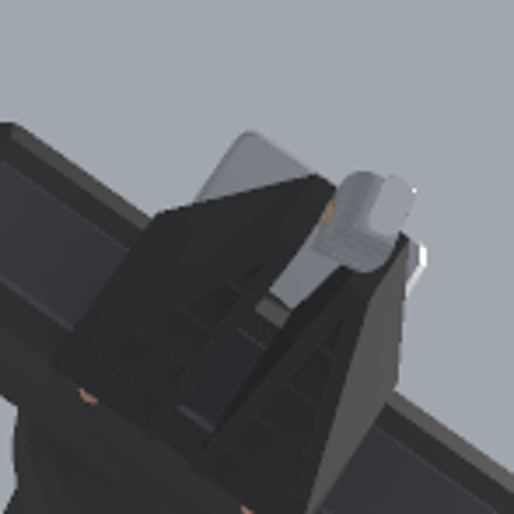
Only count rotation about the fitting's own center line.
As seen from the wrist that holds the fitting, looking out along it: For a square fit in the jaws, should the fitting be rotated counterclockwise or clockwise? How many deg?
11° counterclockwise
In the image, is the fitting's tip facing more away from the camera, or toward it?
Toward
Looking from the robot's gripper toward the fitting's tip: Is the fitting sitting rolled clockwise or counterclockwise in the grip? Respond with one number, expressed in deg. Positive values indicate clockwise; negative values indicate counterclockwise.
11
